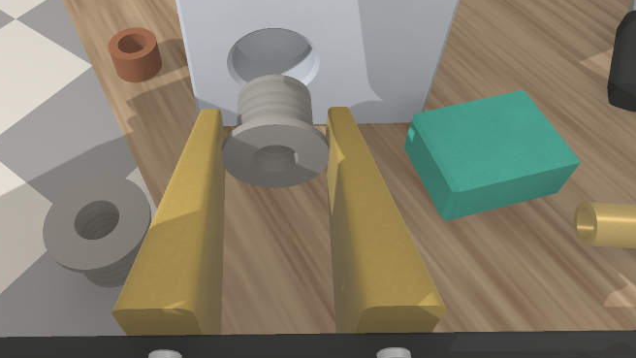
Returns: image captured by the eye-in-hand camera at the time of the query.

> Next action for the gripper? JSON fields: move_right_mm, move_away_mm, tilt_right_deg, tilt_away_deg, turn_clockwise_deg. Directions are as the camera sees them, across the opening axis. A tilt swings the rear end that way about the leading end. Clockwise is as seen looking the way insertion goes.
{"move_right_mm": -0.1, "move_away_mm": 0.3, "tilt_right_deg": 0, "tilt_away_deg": 0, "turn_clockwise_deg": 0}

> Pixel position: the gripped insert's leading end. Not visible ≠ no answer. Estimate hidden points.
(274, 100)

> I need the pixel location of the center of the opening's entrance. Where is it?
(273, 64)

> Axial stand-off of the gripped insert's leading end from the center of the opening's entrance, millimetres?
13.7 mm

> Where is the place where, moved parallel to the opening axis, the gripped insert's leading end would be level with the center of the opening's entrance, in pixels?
(273, 63)

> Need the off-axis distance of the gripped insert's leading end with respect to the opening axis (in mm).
0.3 mm
